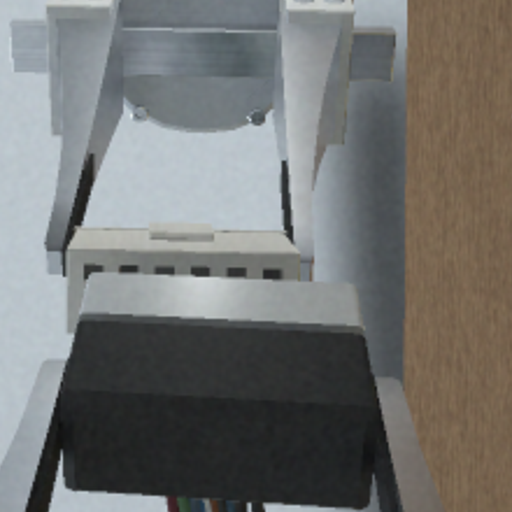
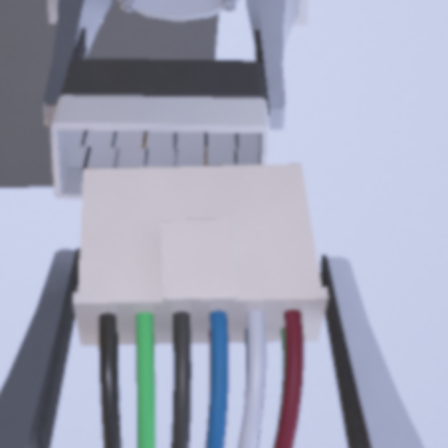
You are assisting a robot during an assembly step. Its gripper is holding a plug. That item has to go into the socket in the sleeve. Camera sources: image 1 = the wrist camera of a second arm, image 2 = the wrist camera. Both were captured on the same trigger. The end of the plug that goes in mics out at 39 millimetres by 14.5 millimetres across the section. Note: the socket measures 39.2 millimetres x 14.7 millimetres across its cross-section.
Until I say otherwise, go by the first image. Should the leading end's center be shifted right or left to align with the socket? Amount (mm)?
right, 6.3 mm
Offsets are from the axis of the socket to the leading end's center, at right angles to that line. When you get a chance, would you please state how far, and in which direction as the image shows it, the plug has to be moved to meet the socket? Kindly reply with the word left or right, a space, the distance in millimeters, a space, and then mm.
right 6.3 mm
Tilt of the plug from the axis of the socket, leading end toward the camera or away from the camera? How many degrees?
toward, 22°
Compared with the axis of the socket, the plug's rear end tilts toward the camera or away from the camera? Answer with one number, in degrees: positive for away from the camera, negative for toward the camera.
22
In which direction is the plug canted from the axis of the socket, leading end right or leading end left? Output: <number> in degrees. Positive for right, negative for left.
3
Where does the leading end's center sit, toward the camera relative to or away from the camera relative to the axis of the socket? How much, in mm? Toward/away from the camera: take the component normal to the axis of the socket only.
away, 0.3 mm
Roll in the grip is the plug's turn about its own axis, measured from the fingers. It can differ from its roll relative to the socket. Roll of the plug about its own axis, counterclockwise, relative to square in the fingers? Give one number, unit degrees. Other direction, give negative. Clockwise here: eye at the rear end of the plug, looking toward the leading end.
-1
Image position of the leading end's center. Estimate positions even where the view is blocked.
(182, 294)
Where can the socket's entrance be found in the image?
(219, 322)
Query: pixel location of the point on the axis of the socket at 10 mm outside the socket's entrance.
(220, 288)
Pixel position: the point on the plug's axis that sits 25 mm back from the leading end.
(179, 269)
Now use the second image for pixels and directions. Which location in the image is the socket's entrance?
(159, 164)
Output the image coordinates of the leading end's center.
(191, 188)
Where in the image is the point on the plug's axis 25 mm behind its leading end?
(198, 313)
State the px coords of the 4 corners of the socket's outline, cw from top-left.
(56, 129), (263, 133), (260, 199), (60, 194)
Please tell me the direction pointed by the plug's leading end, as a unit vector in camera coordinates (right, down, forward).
[0.00, -0.73, 0.68]
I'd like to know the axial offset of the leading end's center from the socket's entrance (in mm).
7.9 mm
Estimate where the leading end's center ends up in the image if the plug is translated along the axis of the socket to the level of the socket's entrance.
(192, 166)
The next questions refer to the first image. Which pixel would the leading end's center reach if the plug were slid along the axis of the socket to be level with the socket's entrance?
(180, 321)
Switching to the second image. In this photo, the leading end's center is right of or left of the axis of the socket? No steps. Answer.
right
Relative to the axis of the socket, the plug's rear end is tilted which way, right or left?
right
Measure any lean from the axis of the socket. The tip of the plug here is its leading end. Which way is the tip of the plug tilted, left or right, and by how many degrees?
Left, 5 degrees
